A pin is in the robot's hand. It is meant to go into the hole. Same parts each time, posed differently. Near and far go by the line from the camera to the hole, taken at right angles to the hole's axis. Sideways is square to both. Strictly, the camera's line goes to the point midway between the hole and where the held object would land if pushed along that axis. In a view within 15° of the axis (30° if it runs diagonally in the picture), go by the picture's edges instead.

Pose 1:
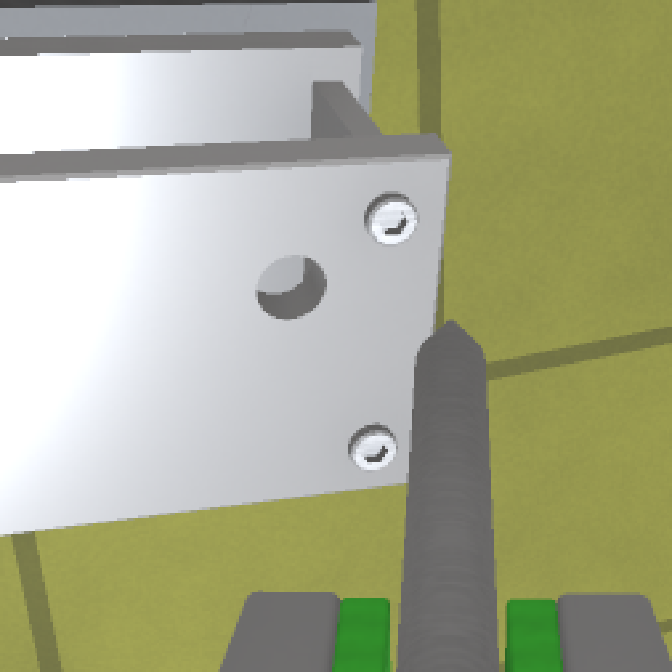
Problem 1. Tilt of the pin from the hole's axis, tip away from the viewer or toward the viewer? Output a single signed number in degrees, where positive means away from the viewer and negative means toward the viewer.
+17

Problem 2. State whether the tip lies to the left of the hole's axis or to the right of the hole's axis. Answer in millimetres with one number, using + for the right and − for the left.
+10
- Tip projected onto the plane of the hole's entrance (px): (410, 265)
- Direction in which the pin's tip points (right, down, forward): [-0.01, -0.41, 0.91]
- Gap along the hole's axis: 11 mm

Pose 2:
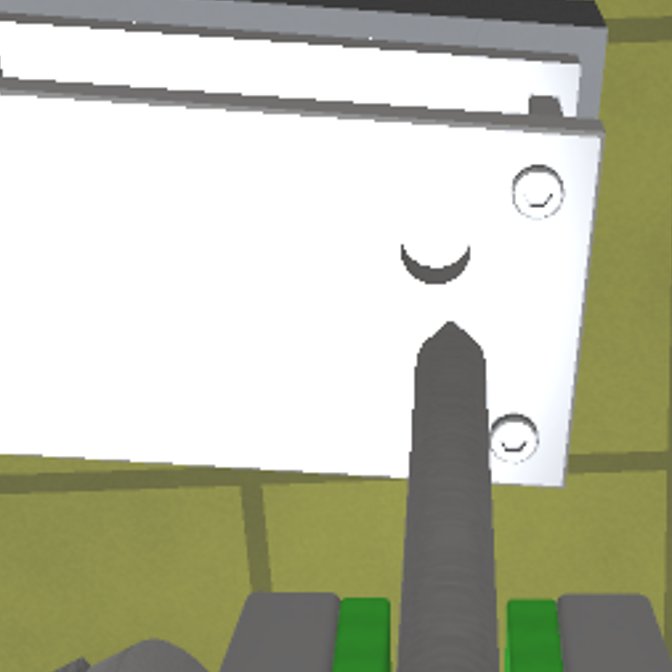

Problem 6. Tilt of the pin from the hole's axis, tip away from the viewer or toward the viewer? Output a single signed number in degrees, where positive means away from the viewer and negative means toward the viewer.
0

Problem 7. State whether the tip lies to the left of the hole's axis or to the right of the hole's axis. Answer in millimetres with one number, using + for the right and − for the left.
+1
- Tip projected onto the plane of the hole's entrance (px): (450, 283)
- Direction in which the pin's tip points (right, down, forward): [-0.01, -0.41, 0.91]
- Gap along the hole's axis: 10 mm

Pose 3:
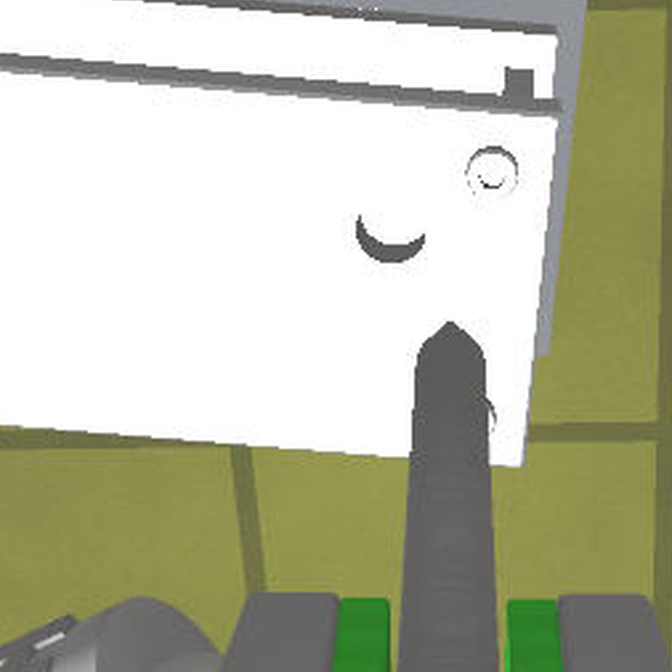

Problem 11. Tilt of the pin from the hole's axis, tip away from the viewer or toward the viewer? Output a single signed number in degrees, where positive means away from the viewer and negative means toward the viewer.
+3

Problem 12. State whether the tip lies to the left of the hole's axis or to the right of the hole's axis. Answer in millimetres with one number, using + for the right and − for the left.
+6
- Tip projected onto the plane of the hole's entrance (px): (455, 279)
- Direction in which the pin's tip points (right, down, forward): [-0.01, -0.41, 0.91]
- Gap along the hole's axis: 10 mm

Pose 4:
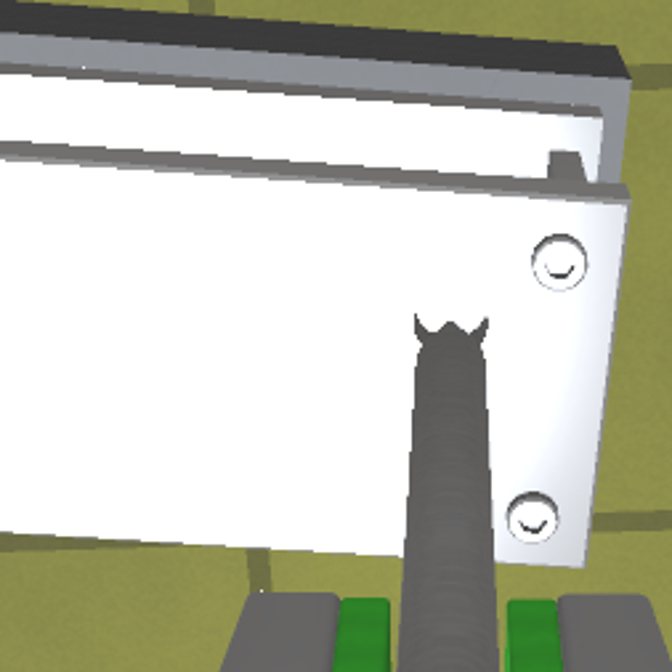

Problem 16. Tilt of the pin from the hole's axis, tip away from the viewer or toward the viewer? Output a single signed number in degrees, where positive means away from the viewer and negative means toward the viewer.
0

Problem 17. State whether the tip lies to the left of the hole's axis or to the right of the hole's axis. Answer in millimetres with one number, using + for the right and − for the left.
0
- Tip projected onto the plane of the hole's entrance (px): (450, 323)
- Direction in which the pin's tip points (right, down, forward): [-0.01, -0.41, 0.91]
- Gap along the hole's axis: 0 mm
